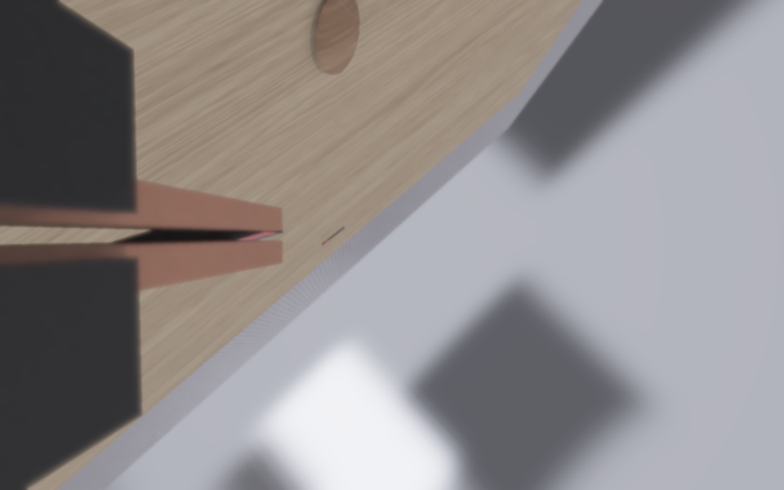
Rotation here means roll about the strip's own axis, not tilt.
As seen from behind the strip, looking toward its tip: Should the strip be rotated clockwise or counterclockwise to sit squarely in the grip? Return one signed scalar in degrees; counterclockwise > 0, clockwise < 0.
-15
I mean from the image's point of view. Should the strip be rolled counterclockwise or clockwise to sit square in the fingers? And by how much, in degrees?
Clockwise, 15°
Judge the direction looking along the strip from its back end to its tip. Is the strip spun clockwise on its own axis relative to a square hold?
No
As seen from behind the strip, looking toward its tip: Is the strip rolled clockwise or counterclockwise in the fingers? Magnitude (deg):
Counterclockwise, 15°
